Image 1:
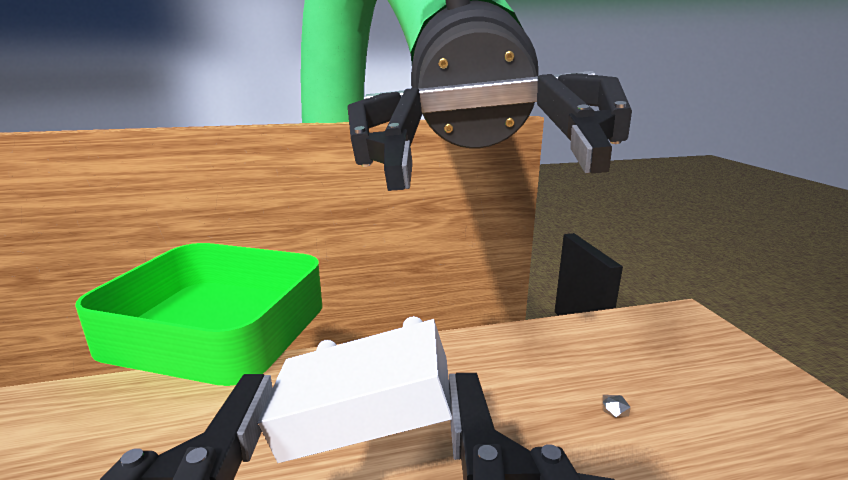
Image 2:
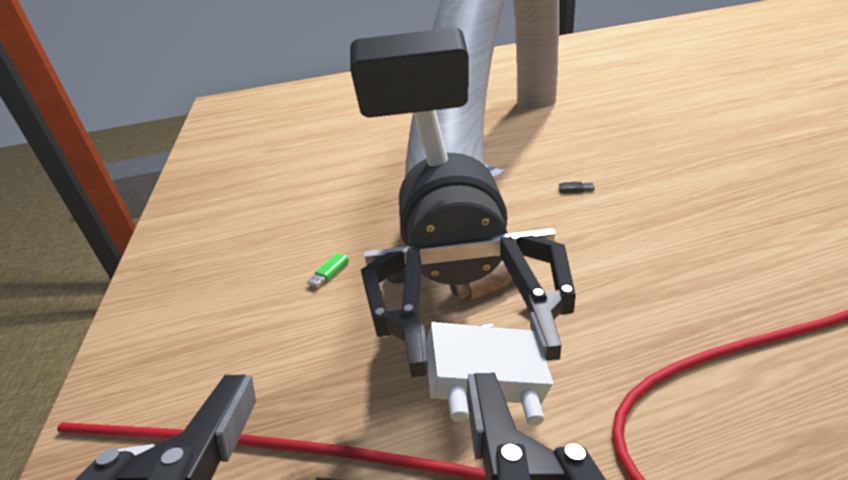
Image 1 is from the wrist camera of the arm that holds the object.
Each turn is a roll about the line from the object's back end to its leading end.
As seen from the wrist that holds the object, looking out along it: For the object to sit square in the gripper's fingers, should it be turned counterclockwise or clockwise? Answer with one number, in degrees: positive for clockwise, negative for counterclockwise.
17

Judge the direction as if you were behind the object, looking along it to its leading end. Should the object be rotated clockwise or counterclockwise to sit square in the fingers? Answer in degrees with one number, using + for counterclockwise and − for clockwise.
-17

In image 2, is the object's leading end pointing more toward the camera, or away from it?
Toward

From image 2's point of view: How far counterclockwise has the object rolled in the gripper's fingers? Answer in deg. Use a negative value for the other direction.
-17
